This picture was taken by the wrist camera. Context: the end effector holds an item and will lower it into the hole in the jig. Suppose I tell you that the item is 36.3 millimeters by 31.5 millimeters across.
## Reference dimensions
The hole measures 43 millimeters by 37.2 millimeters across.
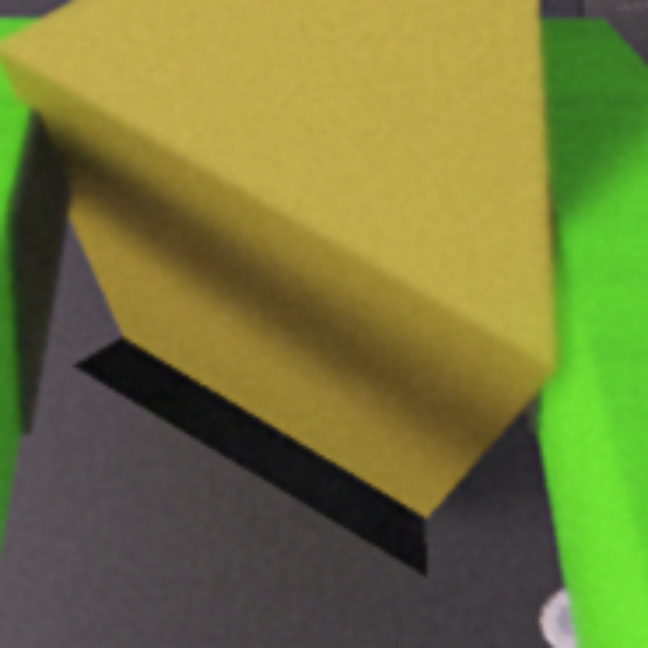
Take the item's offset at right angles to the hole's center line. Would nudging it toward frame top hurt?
Yes

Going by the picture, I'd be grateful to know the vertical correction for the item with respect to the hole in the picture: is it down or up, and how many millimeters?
Down, 2.3 mm

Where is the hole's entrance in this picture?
[304, 364]

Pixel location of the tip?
[322, 336]

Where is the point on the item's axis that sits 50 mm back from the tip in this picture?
[333, 240]

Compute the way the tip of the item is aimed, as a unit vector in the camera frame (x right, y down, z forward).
[0.00, 0.38, 0.92]

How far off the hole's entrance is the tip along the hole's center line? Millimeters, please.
Hard to tell from nearly end-on: about 1 to 25 mm. A look from the side would settle it.

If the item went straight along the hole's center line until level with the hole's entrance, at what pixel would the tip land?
[321, 342]

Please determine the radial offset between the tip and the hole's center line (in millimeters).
2.9 mm
